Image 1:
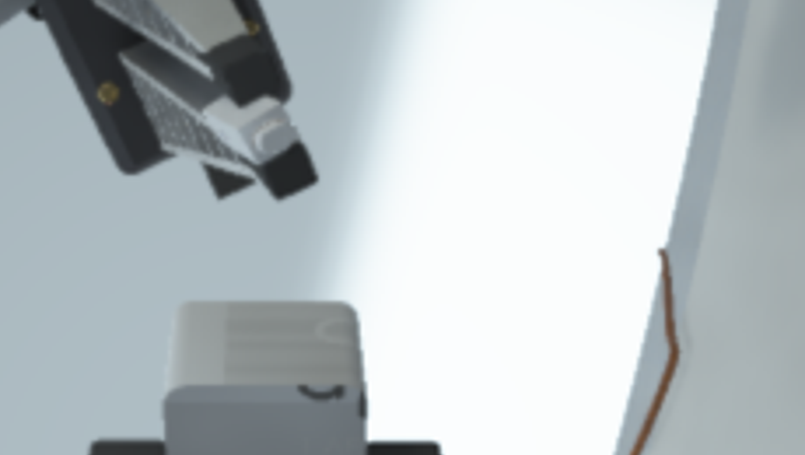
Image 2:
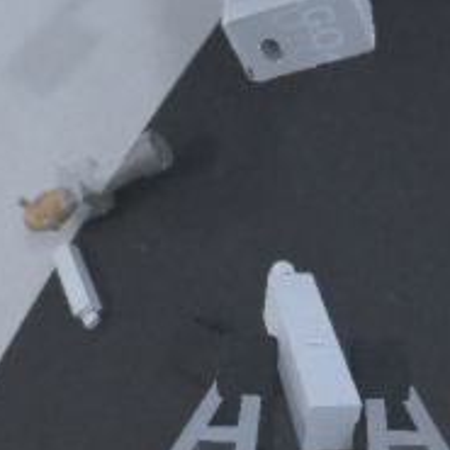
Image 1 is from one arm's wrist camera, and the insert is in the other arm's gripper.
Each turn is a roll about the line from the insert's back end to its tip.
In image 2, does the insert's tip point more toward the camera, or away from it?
away
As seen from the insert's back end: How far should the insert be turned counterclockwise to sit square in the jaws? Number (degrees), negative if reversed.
+7
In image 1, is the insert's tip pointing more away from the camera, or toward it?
toward
